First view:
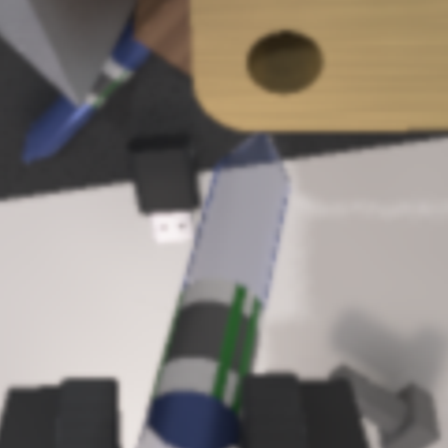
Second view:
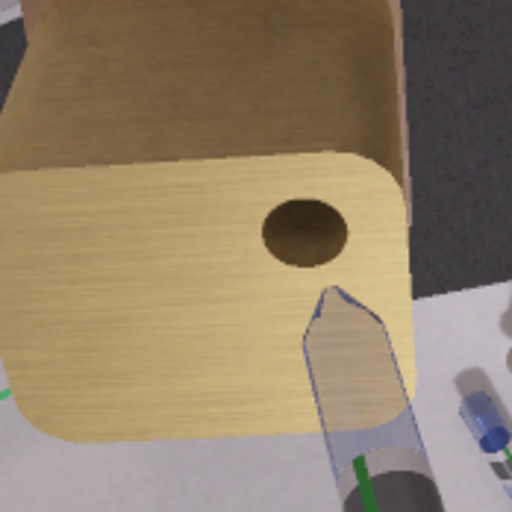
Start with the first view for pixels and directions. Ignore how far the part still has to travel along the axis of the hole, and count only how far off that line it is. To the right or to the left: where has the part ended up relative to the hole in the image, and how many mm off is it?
To the left, 3.6 mm
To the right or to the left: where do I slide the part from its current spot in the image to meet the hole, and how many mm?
To the right, 3.6 mm
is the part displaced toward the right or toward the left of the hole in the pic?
toward the left
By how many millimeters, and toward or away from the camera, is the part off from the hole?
1.8 mm away from the camera.
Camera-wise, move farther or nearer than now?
Nearer
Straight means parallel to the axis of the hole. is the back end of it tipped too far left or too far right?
left
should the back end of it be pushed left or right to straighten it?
right
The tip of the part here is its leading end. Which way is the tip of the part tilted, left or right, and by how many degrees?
Right, 10 degrees
